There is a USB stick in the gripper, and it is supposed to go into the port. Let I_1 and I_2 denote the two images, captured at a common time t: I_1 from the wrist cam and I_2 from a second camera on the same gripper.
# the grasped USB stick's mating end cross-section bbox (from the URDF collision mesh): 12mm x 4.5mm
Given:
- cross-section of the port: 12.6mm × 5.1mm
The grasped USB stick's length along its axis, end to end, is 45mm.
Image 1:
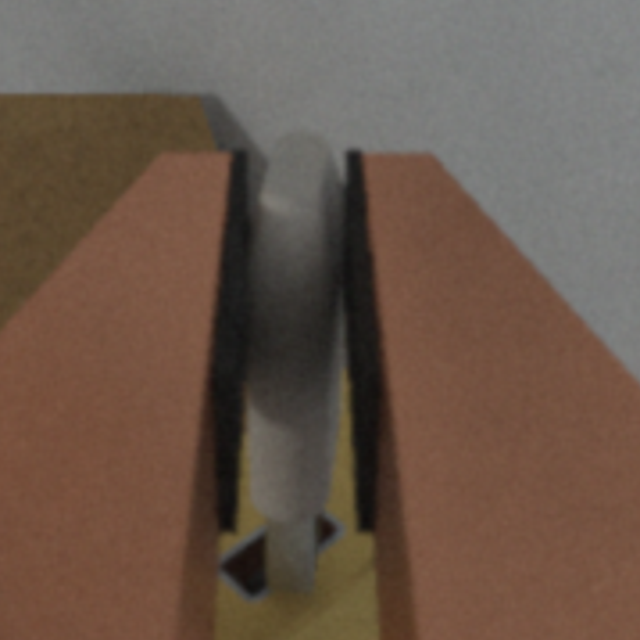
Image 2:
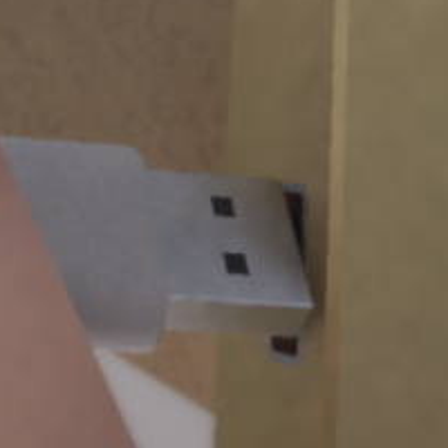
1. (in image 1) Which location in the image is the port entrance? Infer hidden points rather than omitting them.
[280, 547]
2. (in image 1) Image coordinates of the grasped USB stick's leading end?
[297, 545]
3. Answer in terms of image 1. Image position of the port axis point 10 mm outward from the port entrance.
[287, 476]
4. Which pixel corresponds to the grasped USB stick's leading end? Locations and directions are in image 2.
[289, 256]
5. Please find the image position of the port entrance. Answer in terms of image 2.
[287, 271]
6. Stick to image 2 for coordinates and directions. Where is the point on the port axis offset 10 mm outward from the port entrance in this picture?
[170, 258]
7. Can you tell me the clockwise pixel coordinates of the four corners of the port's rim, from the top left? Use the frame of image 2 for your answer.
[277, 191], [304, 192], [298, 358], [271, 350]
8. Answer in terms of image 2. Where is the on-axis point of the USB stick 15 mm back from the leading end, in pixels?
[108, 243]
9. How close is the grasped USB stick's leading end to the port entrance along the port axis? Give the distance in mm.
0.3 mm
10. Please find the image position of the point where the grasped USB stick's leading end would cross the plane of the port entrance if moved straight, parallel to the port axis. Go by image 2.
[293, 256]
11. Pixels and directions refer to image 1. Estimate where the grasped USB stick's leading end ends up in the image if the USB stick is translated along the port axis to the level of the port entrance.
[296, 547]
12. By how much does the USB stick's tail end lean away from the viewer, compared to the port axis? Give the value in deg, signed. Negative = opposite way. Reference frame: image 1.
1
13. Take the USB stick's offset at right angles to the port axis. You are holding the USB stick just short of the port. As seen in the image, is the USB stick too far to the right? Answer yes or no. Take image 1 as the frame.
Yes
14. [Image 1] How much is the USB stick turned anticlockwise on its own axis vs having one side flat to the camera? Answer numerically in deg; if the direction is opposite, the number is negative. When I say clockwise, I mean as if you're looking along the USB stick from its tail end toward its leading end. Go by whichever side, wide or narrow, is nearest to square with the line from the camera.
-7
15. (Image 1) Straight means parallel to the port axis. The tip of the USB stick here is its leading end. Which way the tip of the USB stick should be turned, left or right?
It should be turned to the left.
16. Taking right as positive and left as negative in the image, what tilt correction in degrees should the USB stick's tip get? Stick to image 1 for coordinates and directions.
-4°
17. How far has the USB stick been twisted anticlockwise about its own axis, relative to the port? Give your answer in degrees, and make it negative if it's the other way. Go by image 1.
37
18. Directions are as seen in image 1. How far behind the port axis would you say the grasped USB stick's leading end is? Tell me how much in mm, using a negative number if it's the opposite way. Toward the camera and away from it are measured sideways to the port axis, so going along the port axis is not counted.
0.3
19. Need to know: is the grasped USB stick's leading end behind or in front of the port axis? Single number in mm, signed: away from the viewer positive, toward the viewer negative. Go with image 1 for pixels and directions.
0.3
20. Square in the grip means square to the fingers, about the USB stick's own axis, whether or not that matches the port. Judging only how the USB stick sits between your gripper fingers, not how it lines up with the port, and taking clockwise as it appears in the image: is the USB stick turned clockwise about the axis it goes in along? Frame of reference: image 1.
Yes
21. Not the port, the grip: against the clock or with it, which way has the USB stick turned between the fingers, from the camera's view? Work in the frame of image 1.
with
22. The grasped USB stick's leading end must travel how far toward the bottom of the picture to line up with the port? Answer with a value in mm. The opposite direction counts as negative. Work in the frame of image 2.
1.2
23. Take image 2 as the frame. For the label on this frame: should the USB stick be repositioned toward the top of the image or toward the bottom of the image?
Bottom
